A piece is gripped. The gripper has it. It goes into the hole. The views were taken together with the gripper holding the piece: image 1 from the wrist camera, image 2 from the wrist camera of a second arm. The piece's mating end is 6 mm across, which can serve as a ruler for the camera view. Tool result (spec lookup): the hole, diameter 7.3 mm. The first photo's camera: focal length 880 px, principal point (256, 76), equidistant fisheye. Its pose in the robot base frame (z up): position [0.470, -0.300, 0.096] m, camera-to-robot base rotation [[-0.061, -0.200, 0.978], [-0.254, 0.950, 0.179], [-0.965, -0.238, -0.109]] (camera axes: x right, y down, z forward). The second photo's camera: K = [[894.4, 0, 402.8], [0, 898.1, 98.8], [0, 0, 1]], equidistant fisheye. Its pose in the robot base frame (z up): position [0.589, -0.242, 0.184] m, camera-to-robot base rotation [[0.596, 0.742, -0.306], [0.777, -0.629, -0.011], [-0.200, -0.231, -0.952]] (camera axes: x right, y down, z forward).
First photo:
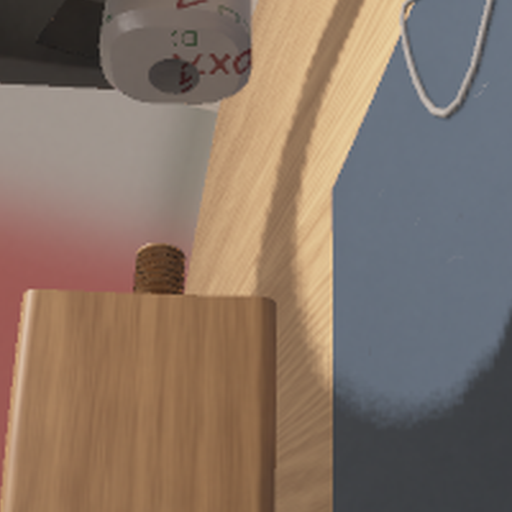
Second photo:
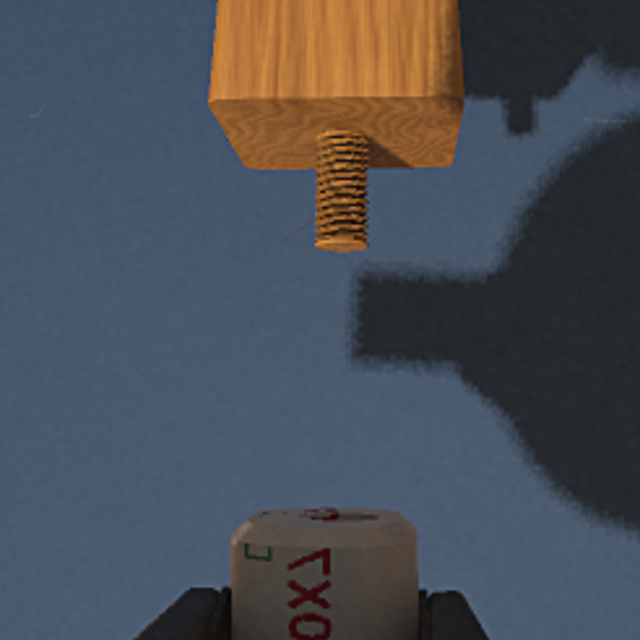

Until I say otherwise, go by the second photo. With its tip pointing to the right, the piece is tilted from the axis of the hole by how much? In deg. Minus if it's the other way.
0.0
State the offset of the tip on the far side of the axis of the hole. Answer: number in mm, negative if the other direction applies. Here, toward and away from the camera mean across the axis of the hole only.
0
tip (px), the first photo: (160, 254)
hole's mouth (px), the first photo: (173, 76)
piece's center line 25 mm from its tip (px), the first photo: (149, 454)
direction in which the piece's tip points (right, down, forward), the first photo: [-0.01, -0.73, 0.68]
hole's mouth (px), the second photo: (343, 517)
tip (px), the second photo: (341, 247)
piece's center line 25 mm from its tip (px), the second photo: (342, 34)
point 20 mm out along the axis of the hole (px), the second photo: (341, 329)
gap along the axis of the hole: 29 mm
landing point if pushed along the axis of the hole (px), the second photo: (343, 517)
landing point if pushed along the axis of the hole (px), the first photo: (173, 76)
